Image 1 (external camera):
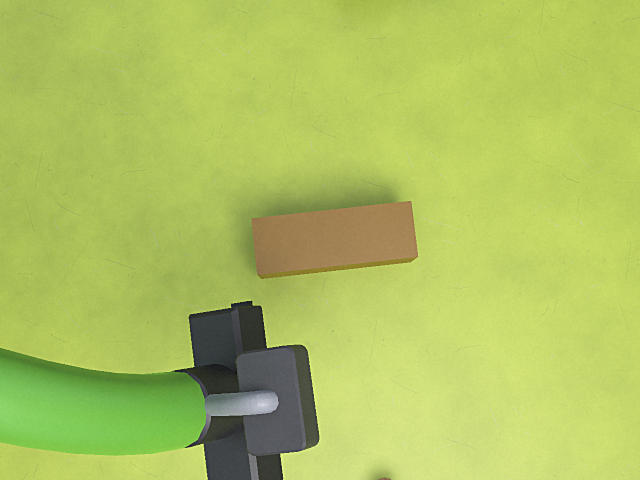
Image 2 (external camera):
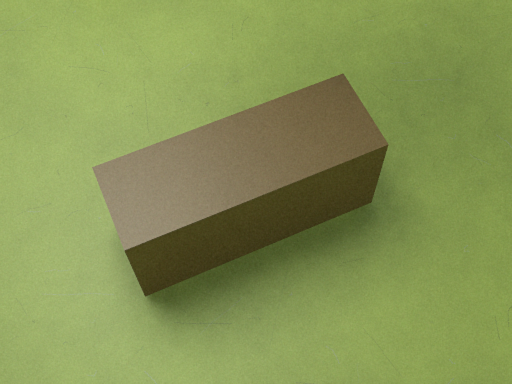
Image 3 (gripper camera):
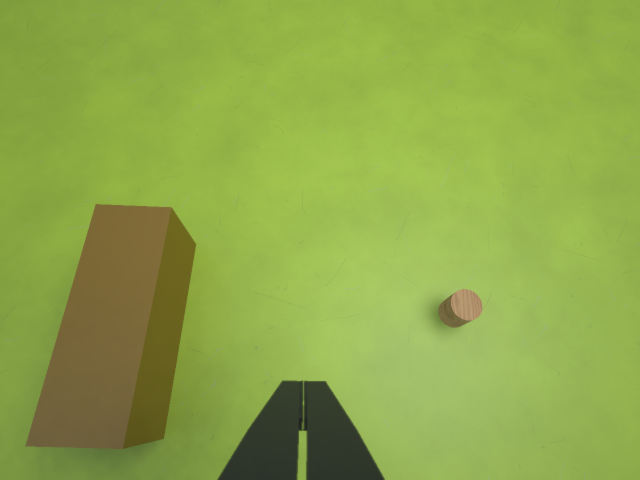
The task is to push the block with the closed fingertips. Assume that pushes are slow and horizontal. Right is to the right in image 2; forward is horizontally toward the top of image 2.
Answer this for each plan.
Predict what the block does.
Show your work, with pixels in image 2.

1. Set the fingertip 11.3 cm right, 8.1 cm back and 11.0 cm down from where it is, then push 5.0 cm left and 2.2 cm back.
Center of mass: (243, 186)
Path: (421, 104) to (336, 137)
The line of the push goes through the center of mass.
That leaves almost no lever to turn it.
Answer: It slides along with almost no turn.
